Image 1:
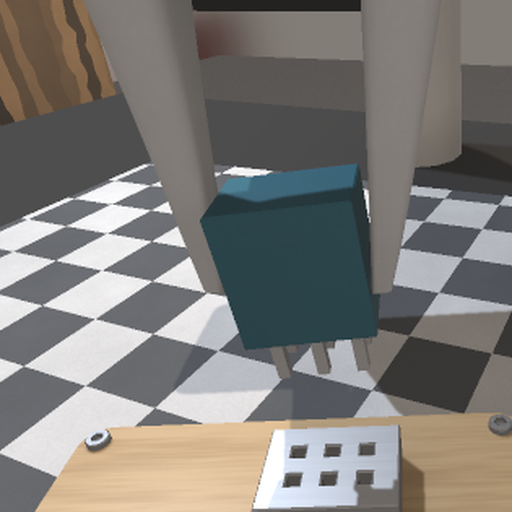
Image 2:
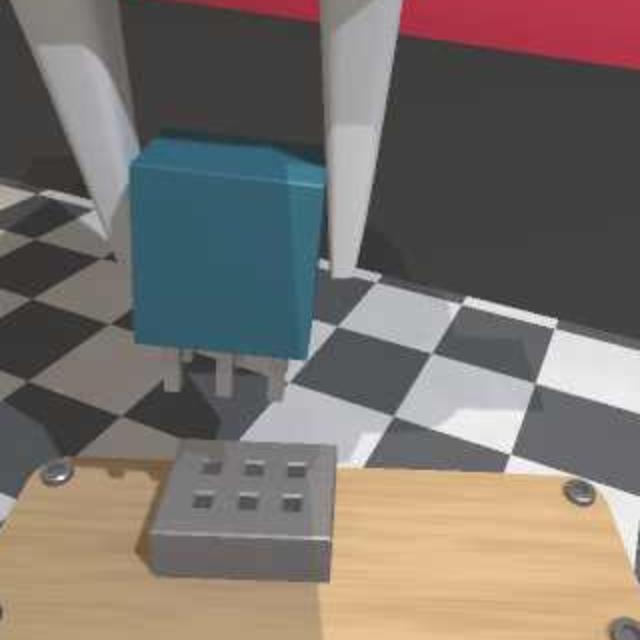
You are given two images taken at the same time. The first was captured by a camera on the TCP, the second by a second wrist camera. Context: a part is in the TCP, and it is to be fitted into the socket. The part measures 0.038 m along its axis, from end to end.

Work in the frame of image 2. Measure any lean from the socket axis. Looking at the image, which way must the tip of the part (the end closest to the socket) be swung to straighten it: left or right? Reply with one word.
right
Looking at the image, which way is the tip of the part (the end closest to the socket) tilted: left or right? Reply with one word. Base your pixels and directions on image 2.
left
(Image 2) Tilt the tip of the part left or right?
Right
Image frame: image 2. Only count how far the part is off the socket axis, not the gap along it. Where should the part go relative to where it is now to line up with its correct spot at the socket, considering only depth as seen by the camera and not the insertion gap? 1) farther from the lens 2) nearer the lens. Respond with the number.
1
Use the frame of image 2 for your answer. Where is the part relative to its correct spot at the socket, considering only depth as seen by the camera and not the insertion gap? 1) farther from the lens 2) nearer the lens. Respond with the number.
2
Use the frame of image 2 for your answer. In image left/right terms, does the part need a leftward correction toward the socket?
No
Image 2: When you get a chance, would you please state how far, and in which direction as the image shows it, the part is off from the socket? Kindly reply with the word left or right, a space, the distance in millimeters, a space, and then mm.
left 3 mm
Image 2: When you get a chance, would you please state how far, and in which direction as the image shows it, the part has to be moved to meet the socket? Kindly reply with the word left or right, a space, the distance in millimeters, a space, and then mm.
right 3 mm
